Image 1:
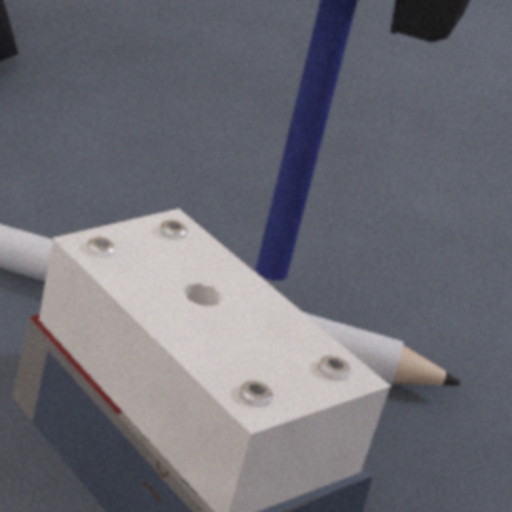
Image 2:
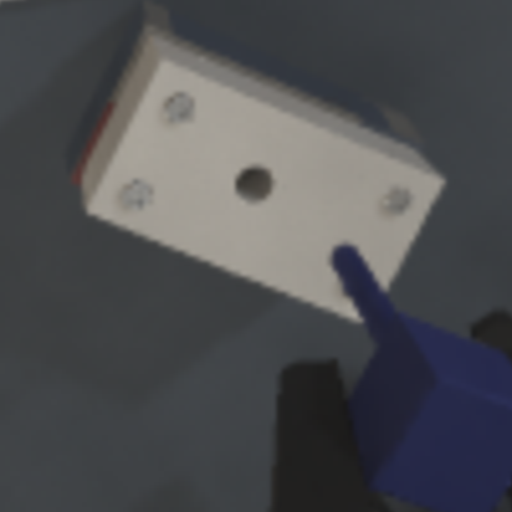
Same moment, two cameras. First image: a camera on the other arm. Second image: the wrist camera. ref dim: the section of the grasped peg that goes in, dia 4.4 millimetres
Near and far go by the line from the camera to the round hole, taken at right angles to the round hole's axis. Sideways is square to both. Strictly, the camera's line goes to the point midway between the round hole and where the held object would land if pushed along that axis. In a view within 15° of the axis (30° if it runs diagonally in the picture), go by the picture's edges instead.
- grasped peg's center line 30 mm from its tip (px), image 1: (320, 76)
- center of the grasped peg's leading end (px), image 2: (344, 258)
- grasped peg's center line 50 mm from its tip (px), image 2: (433, 408)
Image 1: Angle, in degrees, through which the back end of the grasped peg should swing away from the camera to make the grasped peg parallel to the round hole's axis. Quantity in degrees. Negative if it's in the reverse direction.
-2
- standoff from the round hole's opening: 13.5 mm
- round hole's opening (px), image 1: (202, 294)
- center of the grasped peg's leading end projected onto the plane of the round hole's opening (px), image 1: (250, 348)
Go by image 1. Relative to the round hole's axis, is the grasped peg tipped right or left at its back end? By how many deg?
left, 1 deg
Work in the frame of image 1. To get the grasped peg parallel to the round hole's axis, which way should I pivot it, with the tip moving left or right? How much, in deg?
left, 1 deg
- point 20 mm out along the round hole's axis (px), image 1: (230, 183)
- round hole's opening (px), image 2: (254, 184)
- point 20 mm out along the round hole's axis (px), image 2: (279, 231)
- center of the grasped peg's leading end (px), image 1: (271, 272)
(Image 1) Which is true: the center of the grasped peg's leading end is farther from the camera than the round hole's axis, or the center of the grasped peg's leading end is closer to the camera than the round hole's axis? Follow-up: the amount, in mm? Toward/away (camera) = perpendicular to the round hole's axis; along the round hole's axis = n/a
closer, 9.9 mm
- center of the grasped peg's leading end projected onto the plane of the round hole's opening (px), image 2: (324, 226)
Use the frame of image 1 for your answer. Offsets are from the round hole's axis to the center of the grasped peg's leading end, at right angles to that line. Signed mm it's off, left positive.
-8.5 mm
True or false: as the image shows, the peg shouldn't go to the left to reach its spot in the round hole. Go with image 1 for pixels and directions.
False
